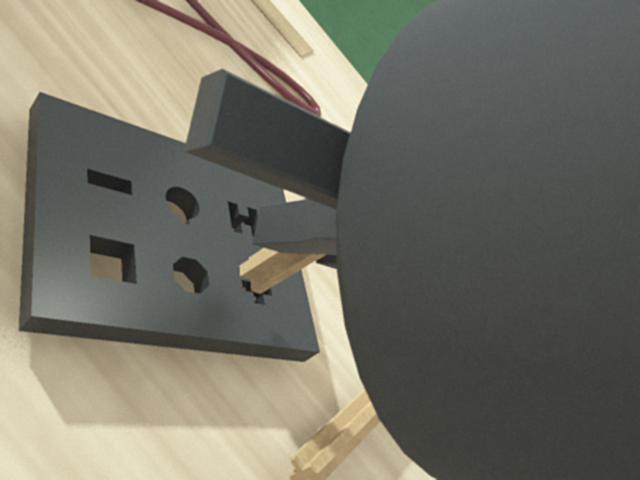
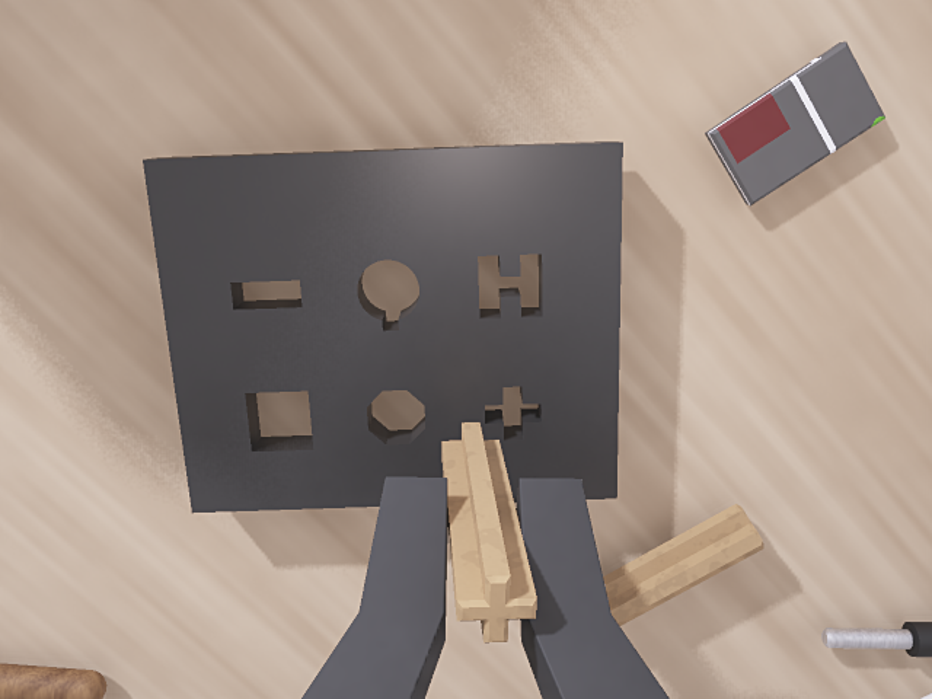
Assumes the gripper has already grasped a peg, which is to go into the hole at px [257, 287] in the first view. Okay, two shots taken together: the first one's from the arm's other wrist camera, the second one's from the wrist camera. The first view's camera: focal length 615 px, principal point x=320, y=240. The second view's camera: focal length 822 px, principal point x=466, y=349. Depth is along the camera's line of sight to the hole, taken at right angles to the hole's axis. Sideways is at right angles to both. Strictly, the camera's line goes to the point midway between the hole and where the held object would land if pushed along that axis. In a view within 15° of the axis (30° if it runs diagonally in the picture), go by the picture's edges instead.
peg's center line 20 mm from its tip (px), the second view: x=480, y=507
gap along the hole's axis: 9 mm
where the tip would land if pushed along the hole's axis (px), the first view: x=234, y=291
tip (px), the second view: x=470, y=446
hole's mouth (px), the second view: x=513, y=413
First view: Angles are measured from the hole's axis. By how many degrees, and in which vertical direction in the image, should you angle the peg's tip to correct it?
6° down
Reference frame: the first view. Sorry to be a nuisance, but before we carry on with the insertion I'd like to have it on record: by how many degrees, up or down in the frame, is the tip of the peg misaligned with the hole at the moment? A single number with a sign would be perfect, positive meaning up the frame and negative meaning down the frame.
+6°
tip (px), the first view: x=253, y=276
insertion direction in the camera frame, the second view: [0.00, -0.27, 0.96]
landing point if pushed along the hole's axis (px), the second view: x=469, y=428
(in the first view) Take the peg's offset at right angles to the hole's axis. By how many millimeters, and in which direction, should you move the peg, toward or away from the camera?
8 mm away from the camera
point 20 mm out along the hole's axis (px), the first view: x=301, y=252
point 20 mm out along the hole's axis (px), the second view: x=520, y=457
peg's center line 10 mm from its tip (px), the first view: x=278, y=260
